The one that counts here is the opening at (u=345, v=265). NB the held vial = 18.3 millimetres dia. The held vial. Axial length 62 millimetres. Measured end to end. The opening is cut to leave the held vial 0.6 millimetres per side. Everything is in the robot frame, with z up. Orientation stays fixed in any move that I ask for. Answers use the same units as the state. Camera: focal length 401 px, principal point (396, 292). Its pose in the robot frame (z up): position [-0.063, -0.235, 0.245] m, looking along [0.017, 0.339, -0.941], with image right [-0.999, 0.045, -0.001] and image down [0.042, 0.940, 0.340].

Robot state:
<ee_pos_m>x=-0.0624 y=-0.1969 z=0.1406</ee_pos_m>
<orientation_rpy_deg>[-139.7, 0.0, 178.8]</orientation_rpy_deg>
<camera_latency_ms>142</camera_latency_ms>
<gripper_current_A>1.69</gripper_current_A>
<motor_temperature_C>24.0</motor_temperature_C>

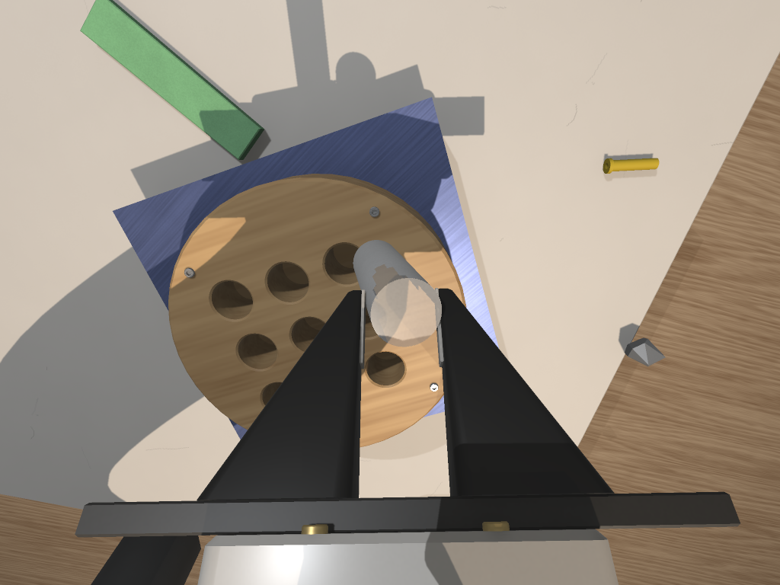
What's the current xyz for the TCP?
x=-0.0624 y=-0.1969 z=0.1406

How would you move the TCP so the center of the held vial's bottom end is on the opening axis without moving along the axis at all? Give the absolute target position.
x=-0.0469 y=-0.1901 z=0.1406
